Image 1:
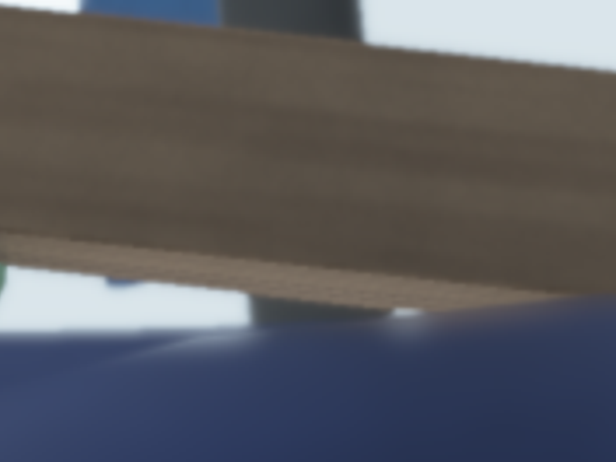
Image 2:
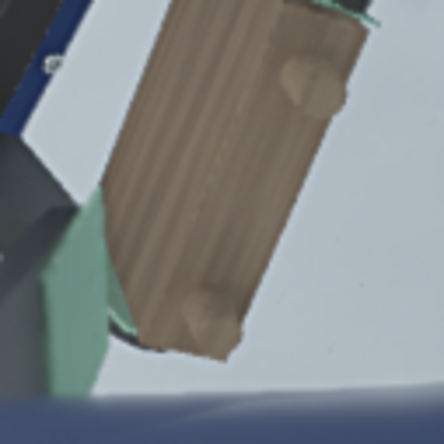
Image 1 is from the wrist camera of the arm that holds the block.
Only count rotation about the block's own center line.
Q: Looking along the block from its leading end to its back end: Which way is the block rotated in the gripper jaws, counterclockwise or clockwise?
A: counterclockwise
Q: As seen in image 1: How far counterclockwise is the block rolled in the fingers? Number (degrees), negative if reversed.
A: -8
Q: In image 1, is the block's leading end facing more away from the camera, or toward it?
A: away
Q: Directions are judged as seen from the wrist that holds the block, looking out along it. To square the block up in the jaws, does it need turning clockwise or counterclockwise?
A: counterclockwise
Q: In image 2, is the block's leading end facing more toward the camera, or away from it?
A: toward
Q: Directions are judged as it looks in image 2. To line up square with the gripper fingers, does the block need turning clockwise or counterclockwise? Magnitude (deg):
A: 8 deg clockwise
